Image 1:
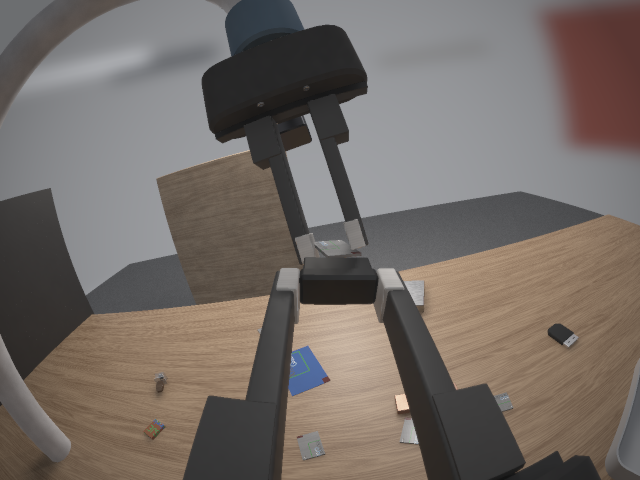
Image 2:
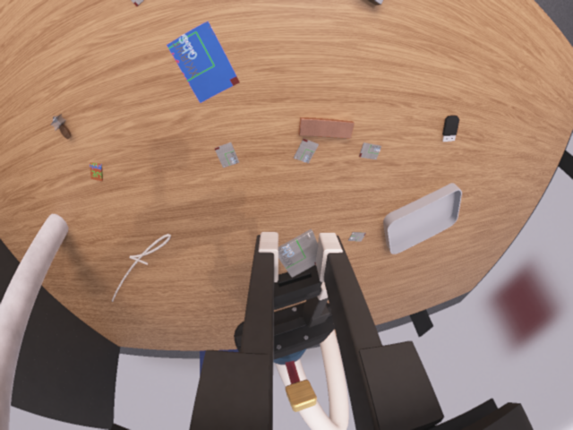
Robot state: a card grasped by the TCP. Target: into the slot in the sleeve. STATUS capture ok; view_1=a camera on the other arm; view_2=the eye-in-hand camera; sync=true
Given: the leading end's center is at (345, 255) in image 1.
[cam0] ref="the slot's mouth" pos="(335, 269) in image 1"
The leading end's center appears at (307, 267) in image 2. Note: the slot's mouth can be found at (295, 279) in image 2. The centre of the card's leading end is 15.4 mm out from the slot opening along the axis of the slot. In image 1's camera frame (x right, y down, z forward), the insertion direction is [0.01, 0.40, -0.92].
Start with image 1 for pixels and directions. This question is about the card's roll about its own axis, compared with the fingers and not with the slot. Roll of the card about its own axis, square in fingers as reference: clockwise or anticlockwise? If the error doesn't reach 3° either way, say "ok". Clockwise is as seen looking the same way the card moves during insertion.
anticlockwise

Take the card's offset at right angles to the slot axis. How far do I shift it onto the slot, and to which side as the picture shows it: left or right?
7.1 mm to the left

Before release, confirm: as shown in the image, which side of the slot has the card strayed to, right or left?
Right

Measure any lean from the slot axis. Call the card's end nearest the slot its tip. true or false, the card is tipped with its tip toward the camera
true
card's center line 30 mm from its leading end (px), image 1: (327, 242)
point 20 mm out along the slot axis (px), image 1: (333, 254)
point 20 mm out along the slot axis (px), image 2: (297, 265)
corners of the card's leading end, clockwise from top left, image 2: (290, 275), (322, 257), (324, 259), (292, 277)
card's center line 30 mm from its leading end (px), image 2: (293, 242)
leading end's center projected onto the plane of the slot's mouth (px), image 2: (305, 278)
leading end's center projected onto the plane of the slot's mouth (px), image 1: (347, 267)
